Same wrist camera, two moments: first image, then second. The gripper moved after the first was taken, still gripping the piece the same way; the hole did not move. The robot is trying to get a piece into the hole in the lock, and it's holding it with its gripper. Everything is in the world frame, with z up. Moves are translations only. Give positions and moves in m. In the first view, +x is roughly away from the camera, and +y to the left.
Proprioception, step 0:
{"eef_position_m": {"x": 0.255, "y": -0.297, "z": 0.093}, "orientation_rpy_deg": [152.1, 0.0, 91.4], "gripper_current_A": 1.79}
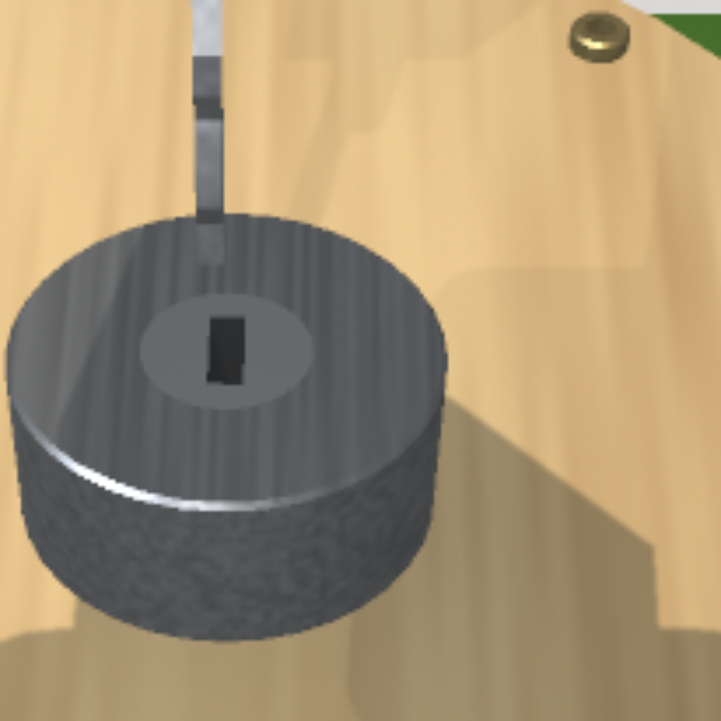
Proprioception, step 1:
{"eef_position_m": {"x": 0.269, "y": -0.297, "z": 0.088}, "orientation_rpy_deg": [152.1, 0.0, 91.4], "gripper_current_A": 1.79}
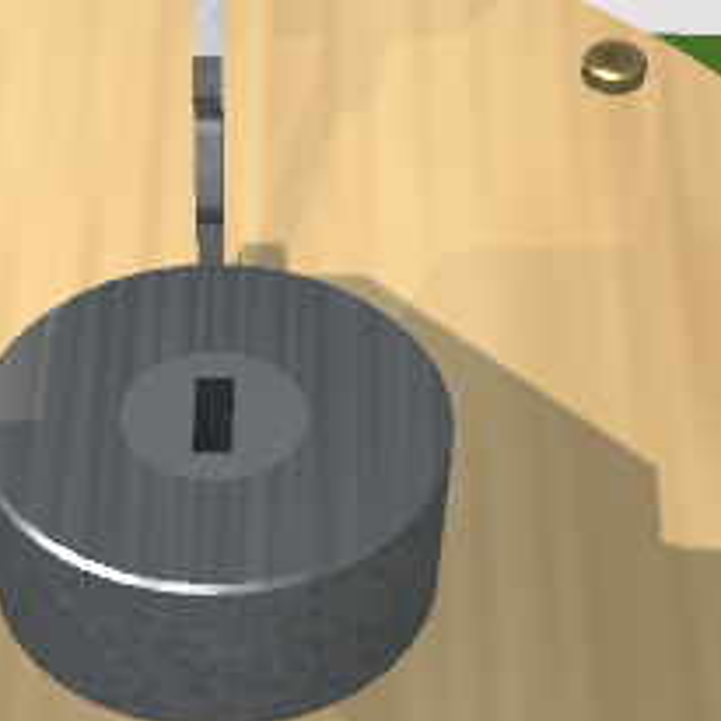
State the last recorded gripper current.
1.79 A

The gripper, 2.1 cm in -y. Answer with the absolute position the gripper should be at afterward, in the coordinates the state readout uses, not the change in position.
{"x": 0.269, "y": -0.318, "z": 0.088}
